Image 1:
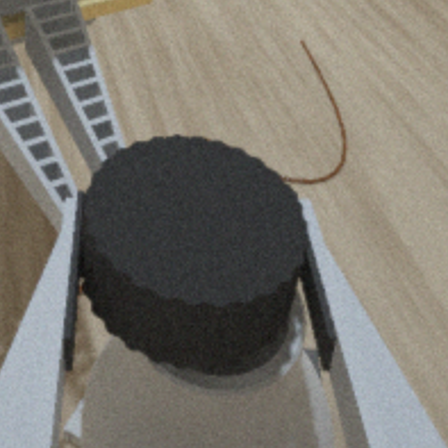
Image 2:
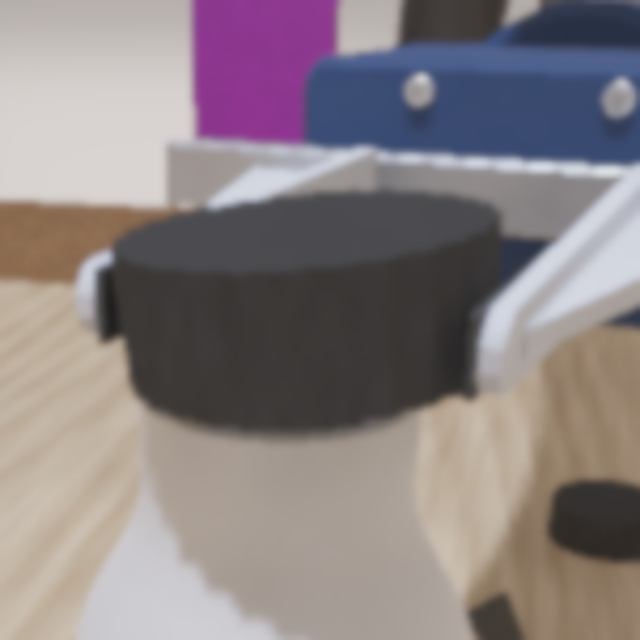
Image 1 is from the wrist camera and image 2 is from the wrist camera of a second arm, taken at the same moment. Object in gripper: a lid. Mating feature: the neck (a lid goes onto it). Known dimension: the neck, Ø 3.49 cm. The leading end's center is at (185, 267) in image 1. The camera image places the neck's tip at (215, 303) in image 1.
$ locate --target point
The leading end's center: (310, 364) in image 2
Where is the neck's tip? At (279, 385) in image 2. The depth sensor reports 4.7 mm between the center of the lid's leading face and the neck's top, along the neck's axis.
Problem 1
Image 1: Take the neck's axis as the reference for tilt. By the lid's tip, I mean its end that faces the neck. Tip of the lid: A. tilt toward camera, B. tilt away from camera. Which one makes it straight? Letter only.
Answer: B

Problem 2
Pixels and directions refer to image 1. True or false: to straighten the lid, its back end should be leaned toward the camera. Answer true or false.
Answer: true

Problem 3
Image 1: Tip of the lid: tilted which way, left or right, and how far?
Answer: 5° to the left

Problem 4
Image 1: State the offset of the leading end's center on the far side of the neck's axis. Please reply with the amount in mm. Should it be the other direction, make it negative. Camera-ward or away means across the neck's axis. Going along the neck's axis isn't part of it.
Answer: 3.5

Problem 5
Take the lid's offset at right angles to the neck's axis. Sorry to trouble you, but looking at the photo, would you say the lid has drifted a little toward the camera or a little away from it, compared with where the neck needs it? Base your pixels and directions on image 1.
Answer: away

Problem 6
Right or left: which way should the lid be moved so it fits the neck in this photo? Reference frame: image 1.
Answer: right

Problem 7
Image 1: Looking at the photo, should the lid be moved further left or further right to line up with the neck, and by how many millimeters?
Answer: Further right, 6.3 mm
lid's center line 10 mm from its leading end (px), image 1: (192, 230)
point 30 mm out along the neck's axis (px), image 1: (225, 189)
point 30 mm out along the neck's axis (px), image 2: (286, 122)
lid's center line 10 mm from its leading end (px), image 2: (305, 277)
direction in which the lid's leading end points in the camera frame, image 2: [0.09, 0.88, 0.46]
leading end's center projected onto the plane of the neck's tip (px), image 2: (309, 402)
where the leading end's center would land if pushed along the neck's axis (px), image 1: (184, 283)
